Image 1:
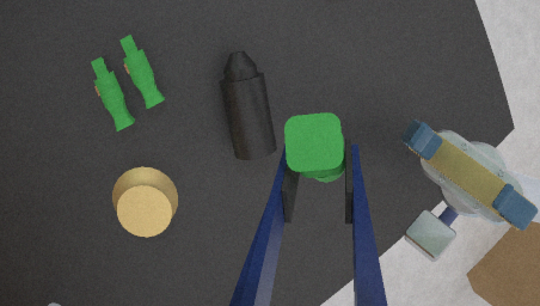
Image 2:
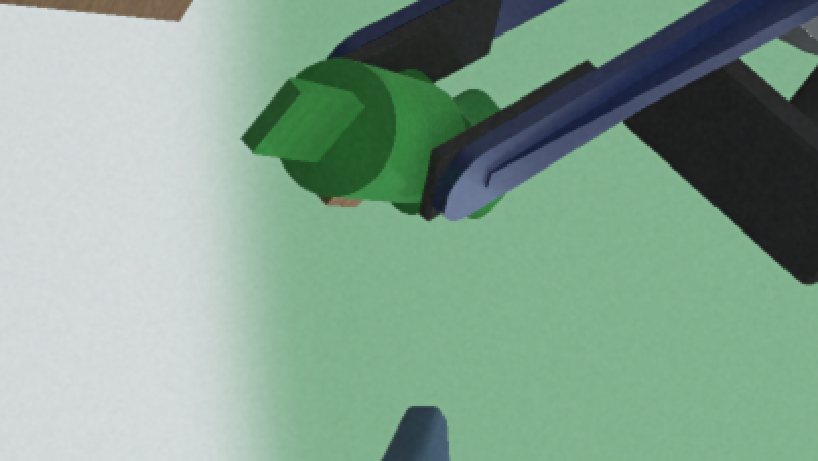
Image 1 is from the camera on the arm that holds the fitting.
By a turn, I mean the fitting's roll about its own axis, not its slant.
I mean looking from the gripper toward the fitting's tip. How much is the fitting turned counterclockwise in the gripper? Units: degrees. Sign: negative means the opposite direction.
+6

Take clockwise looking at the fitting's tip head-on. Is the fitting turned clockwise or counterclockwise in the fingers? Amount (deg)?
clockwise, 6°

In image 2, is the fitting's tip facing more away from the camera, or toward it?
toward

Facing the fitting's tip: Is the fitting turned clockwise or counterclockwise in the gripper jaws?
clockwise

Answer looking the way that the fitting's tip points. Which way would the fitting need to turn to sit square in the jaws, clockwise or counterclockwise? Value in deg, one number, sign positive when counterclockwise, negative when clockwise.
-6
